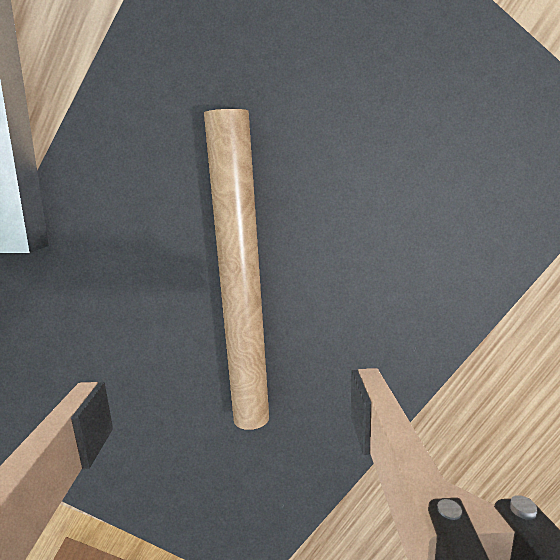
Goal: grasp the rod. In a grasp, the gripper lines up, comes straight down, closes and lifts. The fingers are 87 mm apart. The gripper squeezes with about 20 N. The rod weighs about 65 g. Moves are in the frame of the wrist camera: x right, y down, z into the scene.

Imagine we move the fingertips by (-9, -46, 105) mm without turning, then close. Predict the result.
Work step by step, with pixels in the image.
Open fingertips: (167, 279) and (306, 272)
Their height above the table: 24 mm
Way in: clear.
The fingers overlap it by 2 mm from their tips.
They meet a corner or a slope.
That's too steep for friction to hold.
Answer: It slips out of the fingers as they lift.
